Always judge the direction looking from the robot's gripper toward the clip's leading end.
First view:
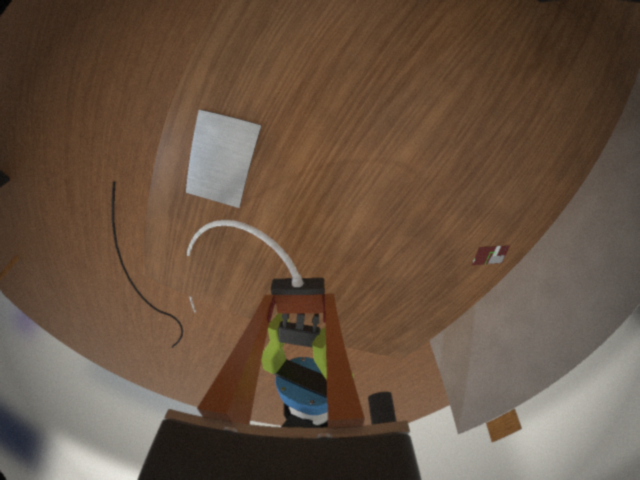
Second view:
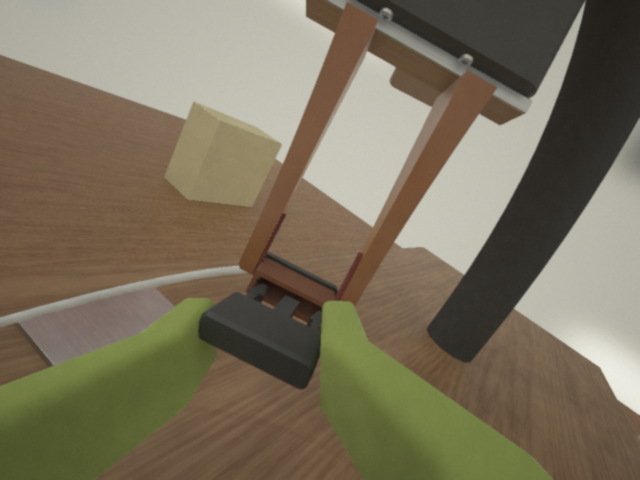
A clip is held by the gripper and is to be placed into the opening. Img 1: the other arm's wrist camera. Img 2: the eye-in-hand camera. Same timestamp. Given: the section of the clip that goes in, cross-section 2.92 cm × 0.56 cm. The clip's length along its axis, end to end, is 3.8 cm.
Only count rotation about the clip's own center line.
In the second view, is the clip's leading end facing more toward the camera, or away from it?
Away

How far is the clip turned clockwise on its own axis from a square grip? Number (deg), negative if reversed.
22

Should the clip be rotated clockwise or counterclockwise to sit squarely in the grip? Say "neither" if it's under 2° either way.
Counterclockwise
